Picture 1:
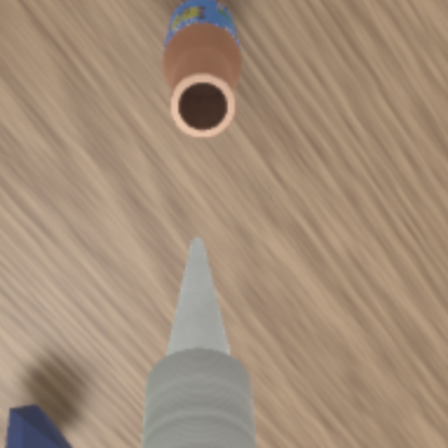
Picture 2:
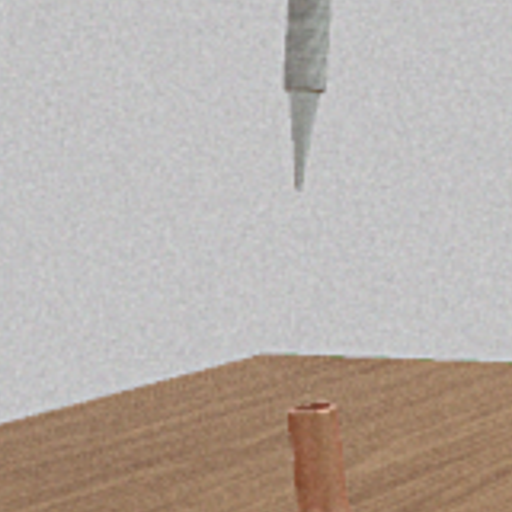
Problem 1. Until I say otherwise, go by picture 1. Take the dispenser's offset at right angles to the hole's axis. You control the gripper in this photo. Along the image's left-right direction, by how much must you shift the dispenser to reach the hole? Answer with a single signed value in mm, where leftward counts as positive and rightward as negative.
-1 mm

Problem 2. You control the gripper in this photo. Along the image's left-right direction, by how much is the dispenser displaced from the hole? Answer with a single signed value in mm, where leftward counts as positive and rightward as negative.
+1 mm

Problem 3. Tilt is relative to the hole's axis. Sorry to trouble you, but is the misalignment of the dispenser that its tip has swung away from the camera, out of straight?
No

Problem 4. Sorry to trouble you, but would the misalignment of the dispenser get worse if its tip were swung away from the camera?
No

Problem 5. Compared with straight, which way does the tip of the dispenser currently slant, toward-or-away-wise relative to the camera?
Toward the camera

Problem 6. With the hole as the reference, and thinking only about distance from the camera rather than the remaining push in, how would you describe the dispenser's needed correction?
Closer to the camera

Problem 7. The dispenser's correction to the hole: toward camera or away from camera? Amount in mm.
Toward camera, 3 mm.

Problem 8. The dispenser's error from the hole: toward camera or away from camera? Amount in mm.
Away from camera, 3 mm.
